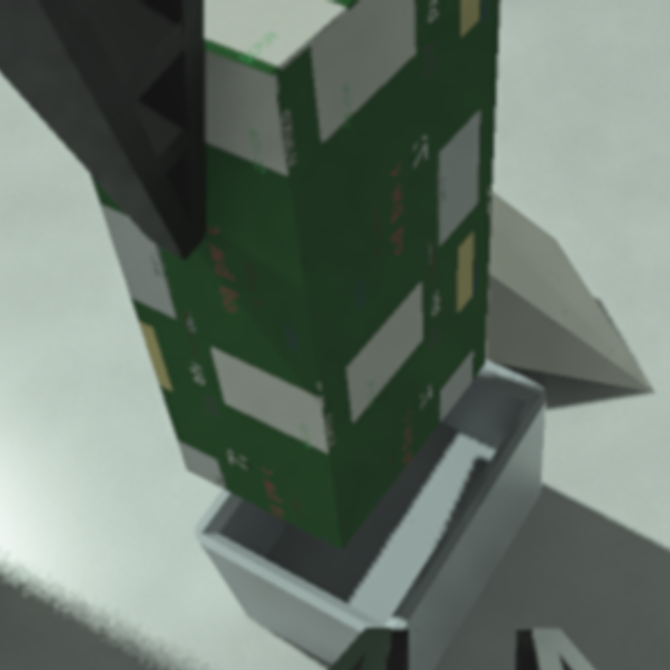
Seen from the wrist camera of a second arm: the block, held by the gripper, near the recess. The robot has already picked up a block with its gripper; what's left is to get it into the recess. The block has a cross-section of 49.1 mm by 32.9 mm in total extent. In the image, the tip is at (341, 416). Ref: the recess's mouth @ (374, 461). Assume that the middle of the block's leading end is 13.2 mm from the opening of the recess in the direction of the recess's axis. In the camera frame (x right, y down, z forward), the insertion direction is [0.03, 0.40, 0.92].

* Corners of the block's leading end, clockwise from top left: (341, 301), (485, 365), (342, 551), (187, 471)
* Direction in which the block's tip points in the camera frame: [-0.02, 0.55, 0.83]
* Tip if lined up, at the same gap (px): (366, 428)
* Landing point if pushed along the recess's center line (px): (351, 450)
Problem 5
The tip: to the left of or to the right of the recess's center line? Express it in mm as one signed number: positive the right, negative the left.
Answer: -3.9
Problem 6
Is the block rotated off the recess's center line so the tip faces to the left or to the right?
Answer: Left
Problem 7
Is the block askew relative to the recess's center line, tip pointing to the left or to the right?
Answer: Left
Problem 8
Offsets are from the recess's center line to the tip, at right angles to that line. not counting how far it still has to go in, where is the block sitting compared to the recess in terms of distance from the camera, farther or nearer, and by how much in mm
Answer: farther, 3.7 mm
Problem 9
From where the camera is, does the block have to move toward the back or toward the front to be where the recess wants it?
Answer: front
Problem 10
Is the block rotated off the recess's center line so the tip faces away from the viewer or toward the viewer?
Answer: Toward
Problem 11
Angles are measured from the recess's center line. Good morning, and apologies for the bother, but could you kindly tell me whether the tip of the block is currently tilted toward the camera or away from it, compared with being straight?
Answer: Toward
